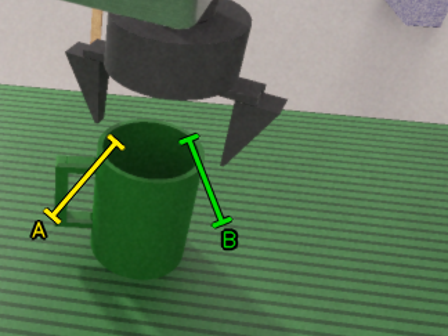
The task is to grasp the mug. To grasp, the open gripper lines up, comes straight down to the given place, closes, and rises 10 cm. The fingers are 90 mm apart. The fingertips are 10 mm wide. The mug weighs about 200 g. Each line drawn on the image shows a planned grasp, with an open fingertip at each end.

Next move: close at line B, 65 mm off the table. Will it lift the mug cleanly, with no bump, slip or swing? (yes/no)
no
